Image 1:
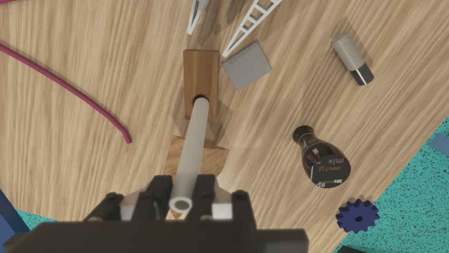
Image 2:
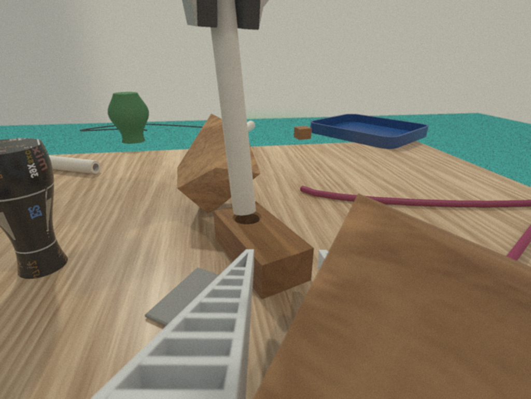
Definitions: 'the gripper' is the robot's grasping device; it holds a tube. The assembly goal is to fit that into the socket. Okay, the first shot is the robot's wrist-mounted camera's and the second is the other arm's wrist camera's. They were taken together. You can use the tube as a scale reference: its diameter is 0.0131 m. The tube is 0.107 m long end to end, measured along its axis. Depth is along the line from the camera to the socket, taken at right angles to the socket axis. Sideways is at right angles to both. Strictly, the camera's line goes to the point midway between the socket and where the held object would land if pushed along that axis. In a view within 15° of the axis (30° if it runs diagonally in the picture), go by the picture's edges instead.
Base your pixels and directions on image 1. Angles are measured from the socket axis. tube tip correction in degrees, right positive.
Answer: 4

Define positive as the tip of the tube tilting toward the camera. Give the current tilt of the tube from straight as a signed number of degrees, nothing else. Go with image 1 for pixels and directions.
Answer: 9

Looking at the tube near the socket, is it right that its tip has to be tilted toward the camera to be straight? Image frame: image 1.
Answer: No

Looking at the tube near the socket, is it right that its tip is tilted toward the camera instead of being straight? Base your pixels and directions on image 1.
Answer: Yes

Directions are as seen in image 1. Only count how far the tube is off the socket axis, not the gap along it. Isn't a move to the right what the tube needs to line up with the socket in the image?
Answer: No

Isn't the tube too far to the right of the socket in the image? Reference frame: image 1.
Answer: Yes
